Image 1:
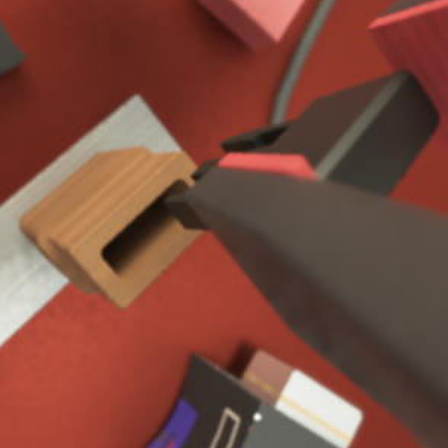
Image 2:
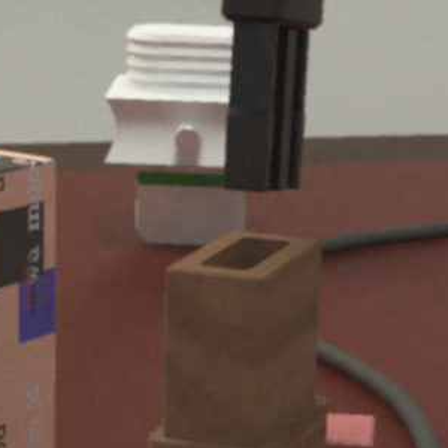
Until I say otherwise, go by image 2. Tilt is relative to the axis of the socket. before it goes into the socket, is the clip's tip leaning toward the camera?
yes

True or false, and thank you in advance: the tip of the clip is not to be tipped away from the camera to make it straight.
False

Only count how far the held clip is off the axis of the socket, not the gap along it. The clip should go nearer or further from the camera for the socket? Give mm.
Nearer, 11.1 mm.

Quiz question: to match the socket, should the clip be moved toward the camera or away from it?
Toward it

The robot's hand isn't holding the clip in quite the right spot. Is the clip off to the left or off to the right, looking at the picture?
It's off to the right.

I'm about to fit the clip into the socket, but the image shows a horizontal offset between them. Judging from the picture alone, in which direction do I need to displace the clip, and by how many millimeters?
Left, 2.1 mm.

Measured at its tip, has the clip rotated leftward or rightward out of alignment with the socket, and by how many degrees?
Leftward, 1.8°
